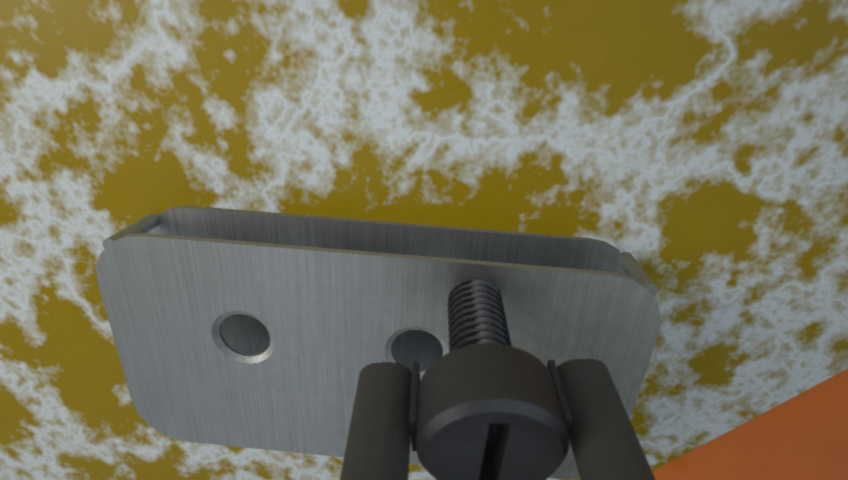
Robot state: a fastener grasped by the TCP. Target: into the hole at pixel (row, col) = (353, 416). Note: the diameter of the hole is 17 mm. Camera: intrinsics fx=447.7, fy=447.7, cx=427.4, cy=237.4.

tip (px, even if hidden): [474, 298]
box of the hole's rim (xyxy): [390, 331, 443, 374]
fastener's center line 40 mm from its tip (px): [488, 416]
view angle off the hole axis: 39°
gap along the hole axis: 3 mm
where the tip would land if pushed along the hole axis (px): [474, 292]
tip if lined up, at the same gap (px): [415, 360]

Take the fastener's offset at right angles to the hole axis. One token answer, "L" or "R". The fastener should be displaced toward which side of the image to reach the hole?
L

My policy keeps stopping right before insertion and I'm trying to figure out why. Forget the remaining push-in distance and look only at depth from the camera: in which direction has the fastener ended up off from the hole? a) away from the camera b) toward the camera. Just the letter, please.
b

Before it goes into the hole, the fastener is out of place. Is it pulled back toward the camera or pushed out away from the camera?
Pulled back

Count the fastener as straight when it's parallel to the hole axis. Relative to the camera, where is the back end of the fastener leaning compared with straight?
Away from the camera

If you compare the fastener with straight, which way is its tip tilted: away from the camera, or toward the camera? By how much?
Toward the camera, 7 degrees

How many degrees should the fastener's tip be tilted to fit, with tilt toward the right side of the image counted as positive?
3°
